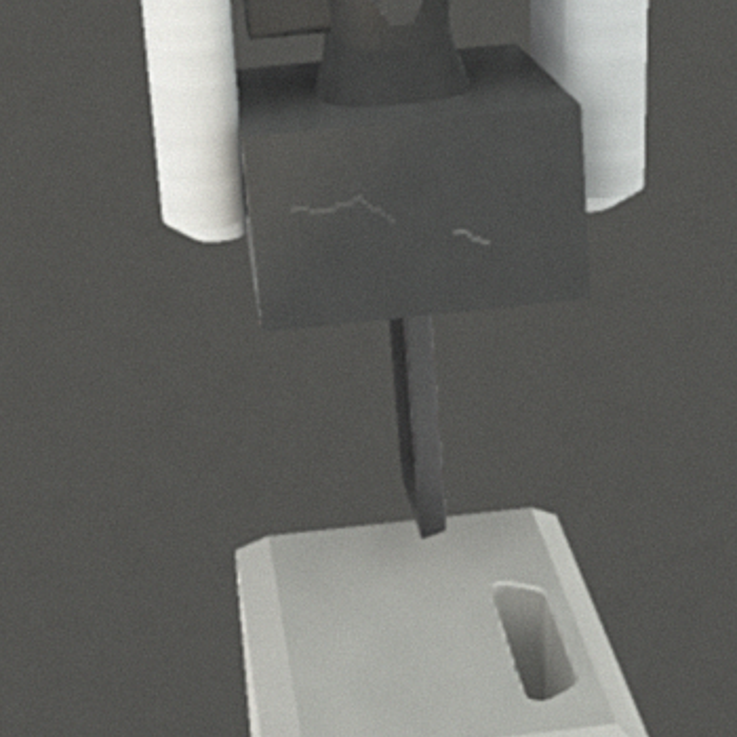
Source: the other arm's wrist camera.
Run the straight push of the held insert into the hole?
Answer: Not yet. Swing the held insert's rear end 2° to the right and 8° nearer to the camera, pivoting on its tip. Move the held insert 7.5 mm to the right and 12.8 mm nearer to the camera. Then push it straight in.
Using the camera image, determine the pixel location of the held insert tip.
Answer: [424, 506]
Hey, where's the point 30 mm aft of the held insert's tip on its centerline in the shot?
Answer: [393, 103]
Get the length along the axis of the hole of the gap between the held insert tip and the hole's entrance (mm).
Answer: 2.7 mm
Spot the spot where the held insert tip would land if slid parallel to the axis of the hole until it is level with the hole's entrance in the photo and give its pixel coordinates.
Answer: [425, 538]
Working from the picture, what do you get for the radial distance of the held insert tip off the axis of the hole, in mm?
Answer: 14.8 mm
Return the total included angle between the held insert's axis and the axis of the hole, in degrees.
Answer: 9°
